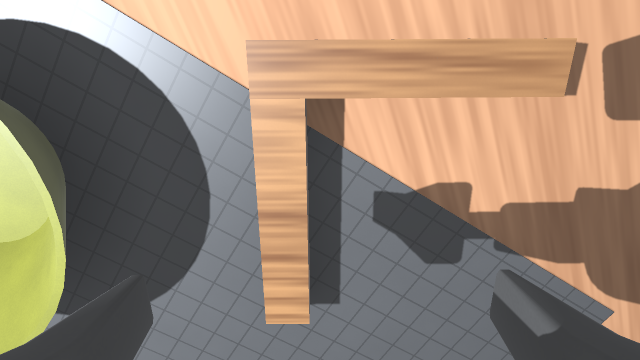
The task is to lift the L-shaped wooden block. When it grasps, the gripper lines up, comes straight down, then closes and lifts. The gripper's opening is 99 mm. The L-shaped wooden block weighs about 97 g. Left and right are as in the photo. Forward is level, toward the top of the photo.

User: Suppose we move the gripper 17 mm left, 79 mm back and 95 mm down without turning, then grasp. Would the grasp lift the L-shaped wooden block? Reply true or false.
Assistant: true
